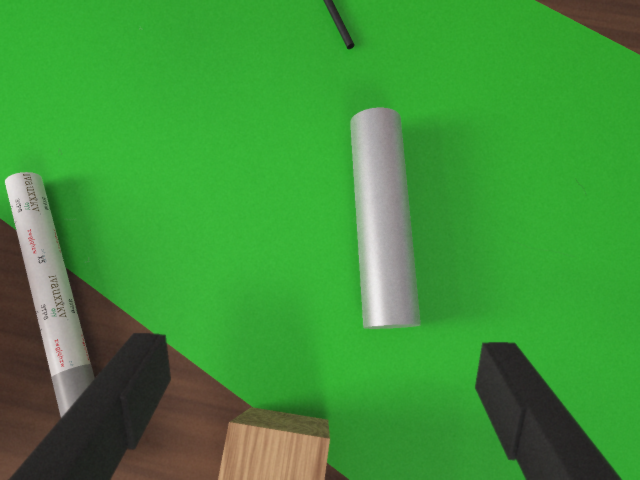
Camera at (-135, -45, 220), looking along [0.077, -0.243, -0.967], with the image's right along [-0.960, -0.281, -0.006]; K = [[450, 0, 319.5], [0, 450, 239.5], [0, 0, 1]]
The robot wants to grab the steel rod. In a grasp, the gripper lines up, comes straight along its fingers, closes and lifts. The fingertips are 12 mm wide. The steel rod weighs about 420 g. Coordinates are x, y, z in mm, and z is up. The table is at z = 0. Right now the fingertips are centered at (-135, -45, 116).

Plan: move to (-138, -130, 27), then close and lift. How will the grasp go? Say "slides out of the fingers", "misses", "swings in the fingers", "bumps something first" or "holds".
slides out of the fingers
